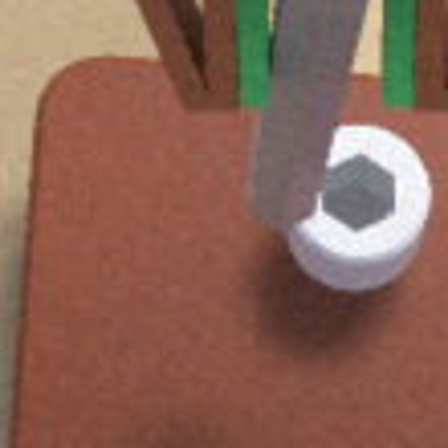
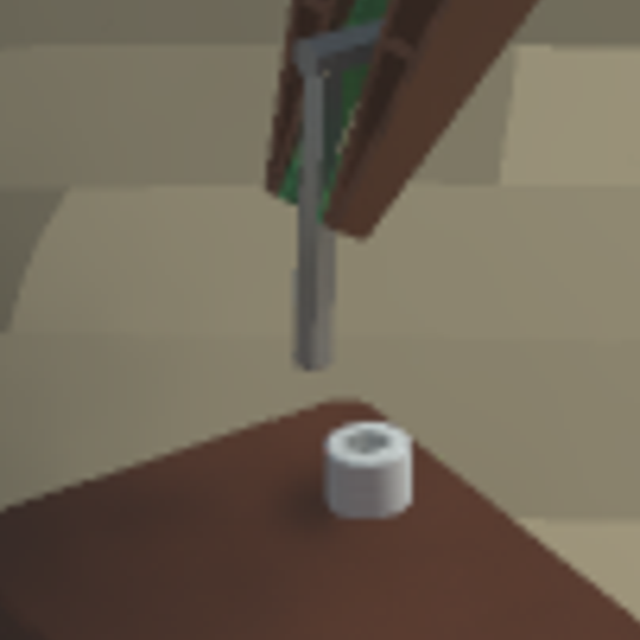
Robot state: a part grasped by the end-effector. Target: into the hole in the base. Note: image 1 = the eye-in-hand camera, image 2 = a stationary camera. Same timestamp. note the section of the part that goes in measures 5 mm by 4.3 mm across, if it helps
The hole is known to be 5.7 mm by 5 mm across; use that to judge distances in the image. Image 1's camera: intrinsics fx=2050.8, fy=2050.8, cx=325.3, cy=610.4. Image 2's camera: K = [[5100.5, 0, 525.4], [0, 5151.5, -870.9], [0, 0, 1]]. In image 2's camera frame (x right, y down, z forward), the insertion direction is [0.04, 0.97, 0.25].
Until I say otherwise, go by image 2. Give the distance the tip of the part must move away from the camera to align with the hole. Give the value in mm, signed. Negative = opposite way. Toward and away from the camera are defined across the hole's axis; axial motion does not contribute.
-2.9
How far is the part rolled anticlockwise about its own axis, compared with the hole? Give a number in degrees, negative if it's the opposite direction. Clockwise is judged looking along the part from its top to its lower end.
3
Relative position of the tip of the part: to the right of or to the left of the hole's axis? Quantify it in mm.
5.7 mm left
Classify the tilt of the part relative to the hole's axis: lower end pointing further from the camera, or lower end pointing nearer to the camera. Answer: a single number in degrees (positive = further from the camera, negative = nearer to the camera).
1
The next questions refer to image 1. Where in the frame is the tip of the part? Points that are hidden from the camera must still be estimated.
(280, 198)
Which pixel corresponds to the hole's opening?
(358, 192)
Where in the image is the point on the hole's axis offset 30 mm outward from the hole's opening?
(387, 10)
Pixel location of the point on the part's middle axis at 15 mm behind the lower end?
(301, 97)
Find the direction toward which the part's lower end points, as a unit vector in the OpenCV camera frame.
[-0.10, 0.18, 0.98]
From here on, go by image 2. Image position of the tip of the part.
(312, 362)
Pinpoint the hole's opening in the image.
(367, 442)
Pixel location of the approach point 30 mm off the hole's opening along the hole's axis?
(353, 198)
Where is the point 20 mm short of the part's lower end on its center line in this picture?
(318, 201)
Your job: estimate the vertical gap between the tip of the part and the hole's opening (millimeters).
8.8
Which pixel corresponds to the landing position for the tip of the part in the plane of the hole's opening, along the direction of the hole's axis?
(316, 433)
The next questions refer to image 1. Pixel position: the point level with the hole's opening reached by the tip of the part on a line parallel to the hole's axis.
(278, 240)
